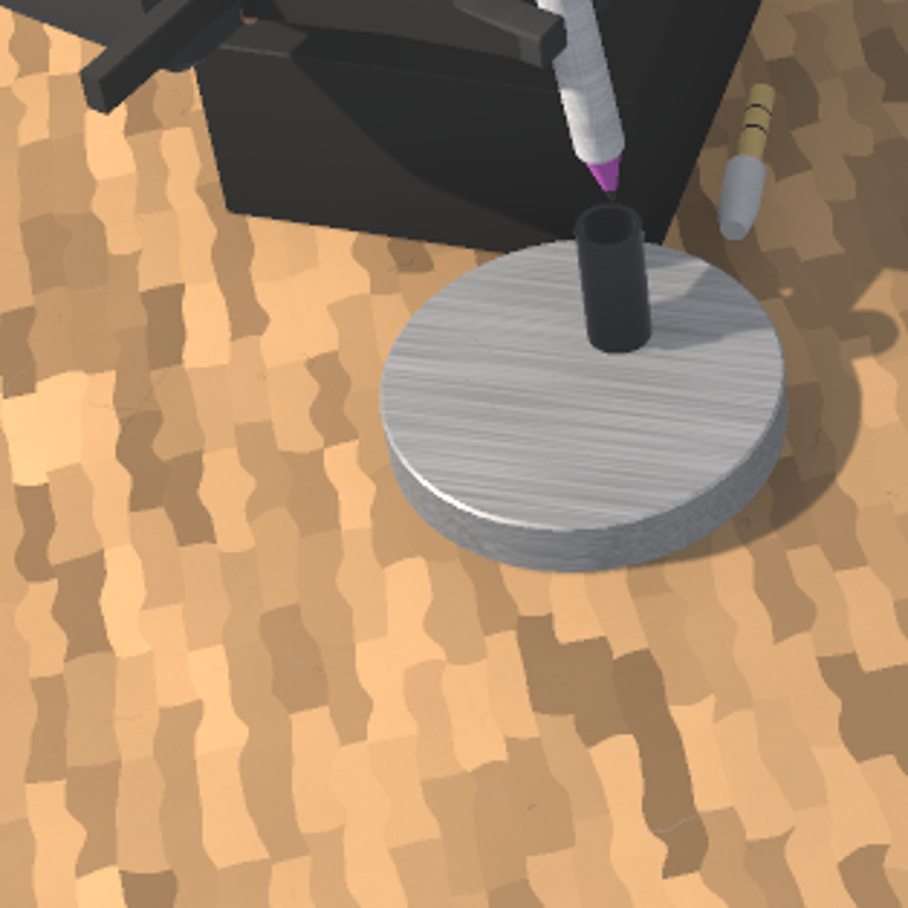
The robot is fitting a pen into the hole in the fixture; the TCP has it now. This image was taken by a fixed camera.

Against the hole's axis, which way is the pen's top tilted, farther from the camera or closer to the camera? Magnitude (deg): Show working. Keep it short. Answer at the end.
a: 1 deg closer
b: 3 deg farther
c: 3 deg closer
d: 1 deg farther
If it were straight, the pen would be seen about 48° from end-on
It's seen about 45° from end-on
Its top leans 48 - 45 = 3° closer to the camera, so its lower end points farther from the camera
=> c

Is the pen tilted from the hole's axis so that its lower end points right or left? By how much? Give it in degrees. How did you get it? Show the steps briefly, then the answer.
Lower end at [613, 199]
50 mm back along its center line: [571, 31]
If it were straight, that would be at [593, 17]
The difference has a component of 22.9 px left
At about 4.93 px/mm, that's 22.9 / 4.93 = 4.6 mm
Its top leans asin(4.6 / 50) = 5° that way, so its lower end points right
=> Right, 5 deg

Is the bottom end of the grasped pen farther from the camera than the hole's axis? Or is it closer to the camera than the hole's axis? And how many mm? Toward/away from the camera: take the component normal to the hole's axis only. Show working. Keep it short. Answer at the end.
Lower end at [613, 199], hole at [608, 226]
Gap along the axis ≈ 8.9 mm
Pushed straight in, it lands at [616, 229]
Its miss has a component of 4.5 px closer to the camera
Scale that way ≈ 3.1 px/mm
Offset = 4.5 / 3.1 = 1.5 mm
=> Closer, 1.5 mm

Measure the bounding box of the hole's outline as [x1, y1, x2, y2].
[581, 207, 635, 244]

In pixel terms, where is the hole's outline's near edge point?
[610, 244]

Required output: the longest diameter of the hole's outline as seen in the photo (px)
54 px

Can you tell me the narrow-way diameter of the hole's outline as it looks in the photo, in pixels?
37 px

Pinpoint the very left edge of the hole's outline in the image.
[581, 229]

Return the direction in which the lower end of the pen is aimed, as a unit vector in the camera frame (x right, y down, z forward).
[0.12, 0.66, 0.74]

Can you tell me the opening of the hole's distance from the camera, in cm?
64.1 cm

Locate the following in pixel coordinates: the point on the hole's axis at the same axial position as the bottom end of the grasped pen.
[604, 195]
